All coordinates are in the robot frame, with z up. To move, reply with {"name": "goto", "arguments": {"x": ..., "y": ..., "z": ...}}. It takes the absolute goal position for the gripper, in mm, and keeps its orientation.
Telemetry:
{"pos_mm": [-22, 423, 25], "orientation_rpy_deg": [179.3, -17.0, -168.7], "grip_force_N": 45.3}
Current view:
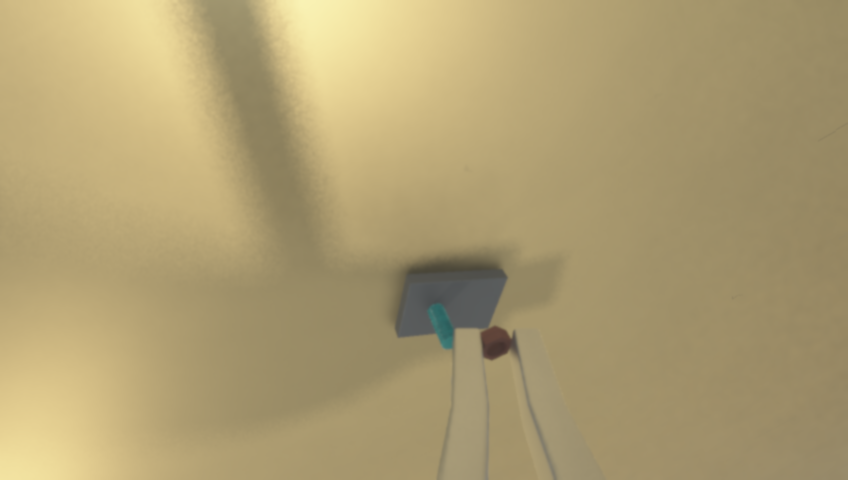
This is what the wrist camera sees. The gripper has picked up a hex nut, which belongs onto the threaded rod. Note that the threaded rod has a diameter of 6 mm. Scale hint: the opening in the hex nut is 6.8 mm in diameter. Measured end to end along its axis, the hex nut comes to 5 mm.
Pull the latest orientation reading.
[179.3, -17.0, -168.7]

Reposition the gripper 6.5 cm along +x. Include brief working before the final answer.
Now at [-22, 423, 25]
Move by [65, 0, 0]
x: -22 + 65 = 43
y: 423 + 0 = 423
z: 25 + 0 = 25
So: {"name": "goto", "arguments": {"x": 43, "y": 423, "z": 25}}

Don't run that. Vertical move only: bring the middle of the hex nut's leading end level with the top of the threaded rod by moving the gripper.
{"name": "goto", "arguments": {"x": -22, "y": 423, "z": 24}}
